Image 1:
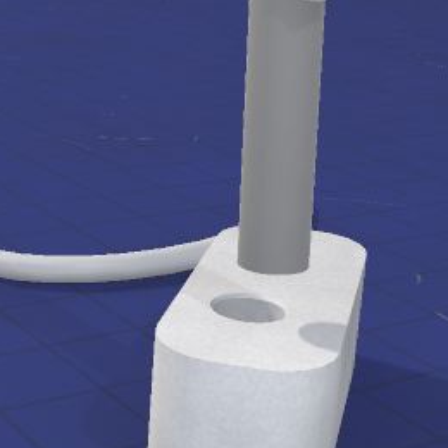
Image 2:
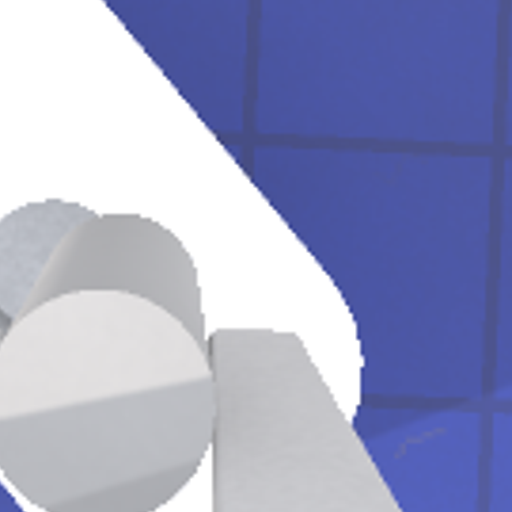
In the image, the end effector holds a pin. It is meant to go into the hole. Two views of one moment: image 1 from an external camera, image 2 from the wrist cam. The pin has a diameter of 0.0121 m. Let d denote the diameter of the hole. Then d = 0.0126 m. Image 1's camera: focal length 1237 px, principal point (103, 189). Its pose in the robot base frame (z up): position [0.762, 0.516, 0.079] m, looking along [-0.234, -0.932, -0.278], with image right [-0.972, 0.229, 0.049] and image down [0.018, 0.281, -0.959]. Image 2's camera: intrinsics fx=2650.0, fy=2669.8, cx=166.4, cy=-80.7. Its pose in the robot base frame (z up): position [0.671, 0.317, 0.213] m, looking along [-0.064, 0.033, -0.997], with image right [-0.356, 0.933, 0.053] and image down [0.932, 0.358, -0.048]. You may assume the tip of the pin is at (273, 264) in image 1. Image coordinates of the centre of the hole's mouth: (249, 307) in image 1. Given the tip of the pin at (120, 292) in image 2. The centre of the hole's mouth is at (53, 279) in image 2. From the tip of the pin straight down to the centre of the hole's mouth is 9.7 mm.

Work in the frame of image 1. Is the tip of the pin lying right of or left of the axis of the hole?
Right
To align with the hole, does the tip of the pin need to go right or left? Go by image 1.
Left
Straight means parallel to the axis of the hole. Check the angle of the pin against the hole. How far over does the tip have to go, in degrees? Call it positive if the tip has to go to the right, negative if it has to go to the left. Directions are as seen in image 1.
-2°
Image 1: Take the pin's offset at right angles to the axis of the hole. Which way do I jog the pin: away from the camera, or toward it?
away
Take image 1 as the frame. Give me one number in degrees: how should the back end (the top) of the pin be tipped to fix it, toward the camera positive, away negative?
+2°
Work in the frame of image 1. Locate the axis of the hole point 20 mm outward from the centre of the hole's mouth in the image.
(259, 197)
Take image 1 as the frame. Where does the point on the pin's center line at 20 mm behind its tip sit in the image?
(279, 148)
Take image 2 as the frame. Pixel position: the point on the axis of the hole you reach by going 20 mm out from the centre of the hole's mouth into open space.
(56, 303)
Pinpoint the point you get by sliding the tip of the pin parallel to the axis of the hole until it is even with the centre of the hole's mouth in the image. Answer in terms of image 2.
(116, 281)
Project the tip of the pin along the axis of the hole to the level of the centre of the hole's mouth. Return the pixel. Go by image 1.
(268, 317)
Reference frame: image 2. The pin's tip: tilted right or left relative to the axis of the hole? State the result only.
Right
